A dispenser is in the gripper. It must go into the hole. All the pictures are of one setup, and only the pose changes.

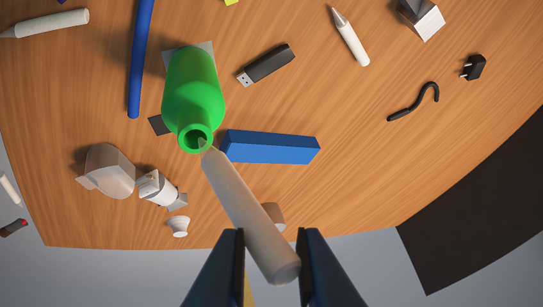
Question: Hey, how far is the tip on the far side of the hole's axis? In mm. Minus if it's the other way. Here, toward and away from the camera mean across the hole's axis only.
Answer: -3.5
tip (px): (199, 139)
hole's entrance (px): (195, 139)

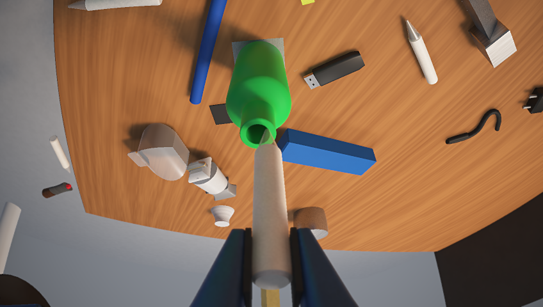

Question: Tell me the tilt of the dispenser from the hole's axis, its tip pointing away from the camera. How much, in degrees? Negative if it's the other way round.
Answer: 0

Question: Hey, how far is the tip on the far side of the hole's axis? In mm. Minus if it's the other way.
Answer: -2.2
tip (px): (267, 130)
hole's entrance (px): (257, 134)

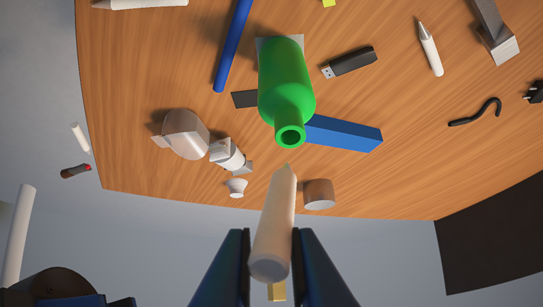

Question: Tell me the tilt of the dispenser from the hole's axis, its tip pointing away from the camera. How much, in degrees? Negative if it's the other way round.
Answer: +26

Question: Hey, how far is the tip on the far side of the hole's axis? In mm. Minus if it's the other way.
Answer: -1.3
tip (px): (286, 163)
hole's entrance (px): (290, 137)
